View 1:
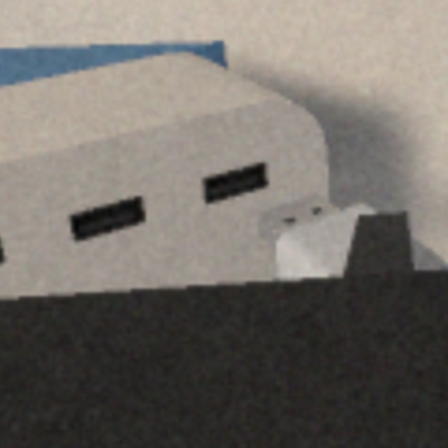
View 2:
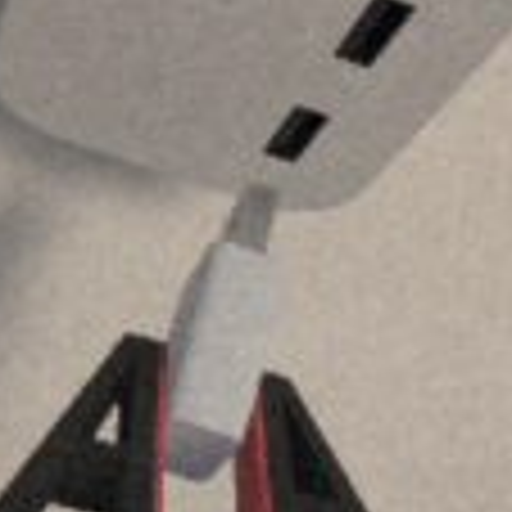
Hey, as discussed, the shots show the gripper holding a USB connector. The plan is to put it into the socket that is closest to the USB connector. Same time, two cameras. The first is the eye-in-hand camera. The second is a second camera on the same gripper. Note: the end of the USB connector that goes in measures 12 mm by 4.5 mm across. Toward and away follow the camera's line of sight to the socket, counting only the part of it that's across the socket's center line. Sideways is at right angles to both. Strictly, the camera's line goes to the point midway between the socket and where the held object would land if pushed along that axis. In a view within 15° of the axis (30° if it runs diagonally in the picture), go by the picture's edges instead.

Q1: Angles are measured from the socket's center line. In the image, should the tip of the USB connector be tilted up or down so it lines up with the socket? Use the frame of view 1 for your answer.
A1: down
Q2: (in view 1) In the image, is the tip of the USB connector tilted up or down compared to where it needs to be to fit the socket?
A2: up
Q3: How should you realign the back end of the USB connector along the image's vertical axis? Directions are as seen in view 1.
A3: Tilt it up
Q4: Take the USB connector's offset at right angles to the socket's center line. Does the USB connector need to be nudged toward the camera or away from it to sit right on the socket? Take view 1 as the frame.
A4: Toward it
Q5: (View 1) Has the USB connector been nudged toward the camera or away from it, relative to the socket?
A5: Away from it
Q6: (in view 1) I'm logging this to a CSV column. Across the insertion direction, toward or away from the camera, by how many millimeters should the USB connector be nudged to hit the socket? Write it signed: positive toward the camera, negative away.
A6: 5
